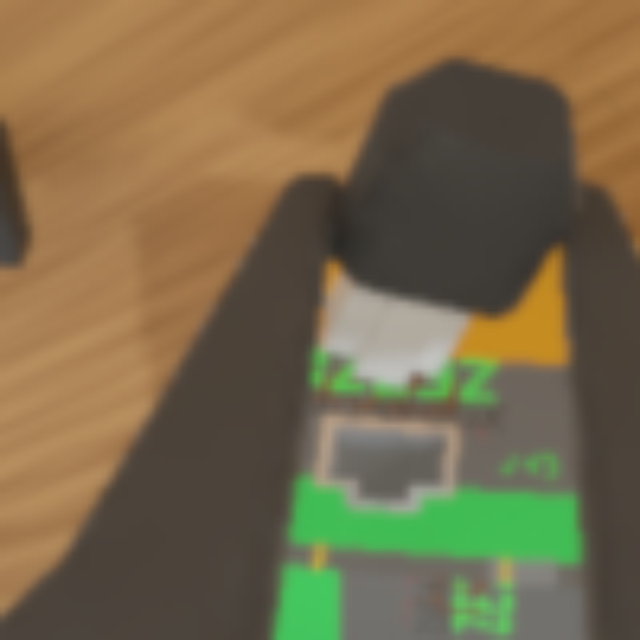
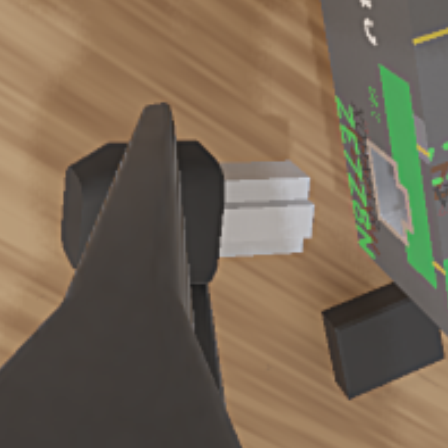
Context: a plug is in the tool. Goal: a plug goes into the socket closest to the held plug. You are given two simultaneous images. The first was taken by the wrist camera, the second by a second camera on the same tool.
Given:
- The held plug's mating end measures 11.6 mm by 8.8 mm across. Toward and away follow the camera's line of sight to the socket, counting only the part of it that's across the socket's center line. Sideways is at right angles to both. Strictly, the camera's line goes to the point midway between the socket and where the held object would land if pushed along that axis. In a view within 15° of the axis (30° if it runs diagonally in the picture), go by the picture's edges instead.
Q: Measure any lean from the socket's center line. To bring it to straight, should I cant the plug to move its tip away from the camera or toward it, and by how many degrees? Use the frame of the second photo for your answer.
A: Tip toward the camera, 10.1°
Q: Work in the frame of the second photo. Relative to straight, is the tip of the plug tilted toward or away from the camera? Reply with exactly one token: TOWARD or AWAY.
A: AWAY
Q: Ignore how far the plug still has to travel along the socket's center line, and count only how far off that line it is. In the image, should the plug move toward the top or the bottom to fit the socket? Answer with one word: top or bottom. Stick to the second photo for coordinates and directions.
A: bottom
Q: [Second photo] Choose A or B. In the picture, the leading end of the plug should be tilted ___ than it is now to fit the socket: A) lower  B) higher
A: B
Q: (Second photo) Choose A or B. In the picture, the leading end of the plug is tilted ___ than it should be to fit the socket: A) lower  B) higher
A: A
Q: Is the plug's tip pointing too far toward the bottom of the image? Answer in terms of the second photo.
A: Yes
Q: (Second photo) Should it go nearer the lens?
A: Yes
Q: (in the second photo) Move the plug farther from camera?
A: No
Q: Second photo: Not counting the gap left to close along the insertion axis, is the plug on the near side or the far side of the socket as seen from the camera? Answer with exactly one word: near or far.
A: far
